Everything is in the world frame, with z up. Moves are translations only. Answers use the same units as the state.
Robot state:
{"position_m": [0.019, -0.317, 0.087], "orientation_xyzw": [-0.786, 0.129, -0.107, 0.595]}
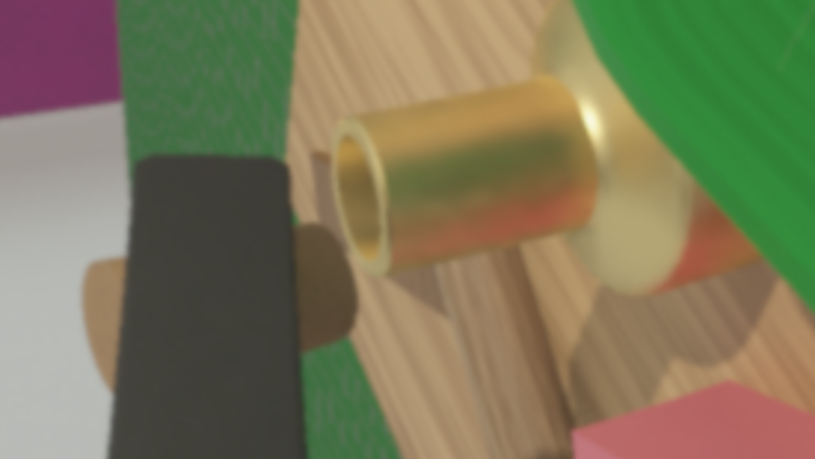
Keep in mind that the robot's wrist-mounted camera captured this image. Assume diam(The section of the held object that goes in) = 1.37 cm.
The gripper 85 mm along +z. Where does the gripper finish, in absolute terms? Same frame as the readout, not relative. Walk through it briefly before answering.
Now at [0.019, -0.317, 0.087]
Move by [0.000, 0.000, 0.085]
x: 0.019 + 0.000 = 0.019
y: -0.317 + 0.000 = -0.317
z: 0.087 + 0.085 = 0.172
So: [0.019, -0.317, 0.172]

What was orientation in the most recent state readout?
[-0.786, 0.129, -0.107, 0.595]
